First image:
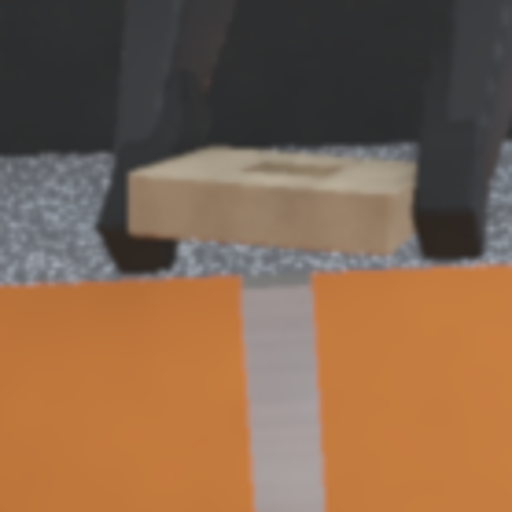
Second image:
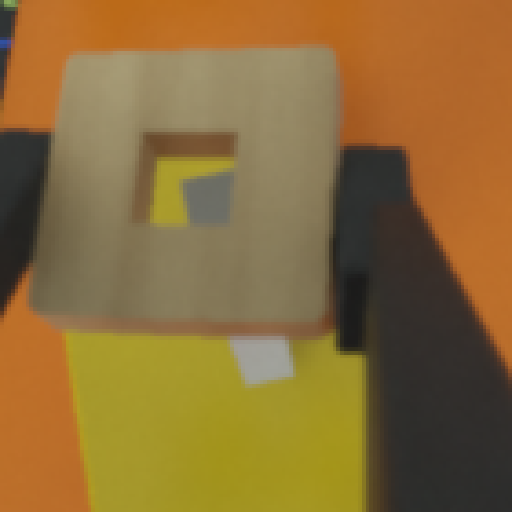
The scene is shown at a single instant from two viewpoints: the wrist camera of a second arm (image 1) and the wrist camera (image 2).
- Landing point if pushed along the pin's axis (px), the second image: (206, 224)
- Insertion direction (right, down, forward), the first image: [0.04, 0.98, 0.20]
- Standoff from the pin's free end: 5.6 mm
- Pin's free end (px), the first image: (276, 280)
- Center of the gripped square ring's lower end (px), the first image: (291, 225)
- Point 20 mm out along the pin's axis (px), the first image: (264, 93)
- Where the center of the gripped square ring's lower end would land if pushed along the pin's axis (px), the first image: (294, 276)
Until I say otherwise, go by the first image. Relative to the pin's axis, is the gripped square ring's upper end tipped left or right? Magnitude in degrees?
5.3° right
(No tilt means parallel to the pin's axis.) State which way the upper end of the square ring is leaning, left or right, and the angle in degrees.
Right, 5.3 degrees
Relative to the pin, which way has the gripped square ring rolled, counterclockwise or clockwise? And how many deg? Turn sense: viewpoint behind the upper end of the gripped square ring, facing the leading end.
15.7° clockwise
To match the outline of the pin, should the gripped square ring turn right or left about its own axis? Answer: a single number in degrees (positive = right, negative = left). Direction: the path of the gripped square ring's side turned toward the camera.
+15.7
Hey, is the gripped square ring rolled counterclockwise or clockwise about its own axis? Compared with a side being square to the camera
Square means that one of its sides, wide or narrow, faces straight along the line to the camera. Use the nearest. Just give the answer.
Clockwise
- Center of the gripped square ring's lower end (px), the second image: (198, 202)
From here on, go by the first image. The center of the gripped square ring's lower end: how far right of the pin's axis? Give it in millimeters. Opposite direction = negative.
+2.0
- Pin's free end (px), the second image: (221, 204)
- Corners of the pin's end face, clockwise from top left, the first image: (242, 275), (310, 271), (311, 285), (240, 289)
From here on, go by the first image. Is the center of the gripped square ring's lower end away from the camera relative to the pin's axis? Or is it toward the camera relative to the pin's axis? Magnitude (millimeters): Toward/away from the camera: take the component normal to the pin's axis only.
1.8 mm away
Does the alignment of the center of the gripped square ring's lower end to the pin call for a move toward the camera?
Yes
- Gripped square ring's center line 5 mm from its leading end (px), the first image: (293, 179)
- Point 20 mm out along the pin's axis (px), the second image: (195, 112)
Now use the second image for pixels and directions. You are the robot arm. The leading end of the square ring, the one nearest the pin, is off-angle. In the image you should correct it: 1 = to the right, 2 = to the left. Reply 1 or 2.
2
